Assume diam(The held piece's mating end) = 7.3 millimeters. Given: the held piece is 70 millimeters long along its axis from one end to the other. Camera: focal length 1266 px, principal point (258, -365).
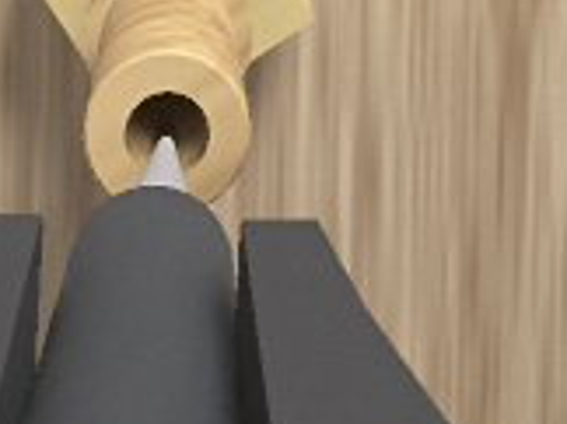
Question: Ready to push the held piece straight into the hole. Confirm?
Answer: Not yet. Swing the held piece's tail end 5.2° away from the viewer, pivoting on its leading end. Then guide it straight in.
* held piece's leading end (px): (166, 144)
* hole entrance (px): (167, 134)
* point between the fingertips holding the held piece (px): (137, 315)
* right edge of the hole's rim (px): (209, 133)
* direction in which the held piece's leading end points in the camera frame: [-0.04, 0.11, 0.99]
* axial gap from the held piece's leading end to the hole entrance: 3.5 mm
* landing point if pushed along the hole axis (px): (166, 130)
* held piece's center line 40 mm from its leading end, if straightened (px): (163, 405)
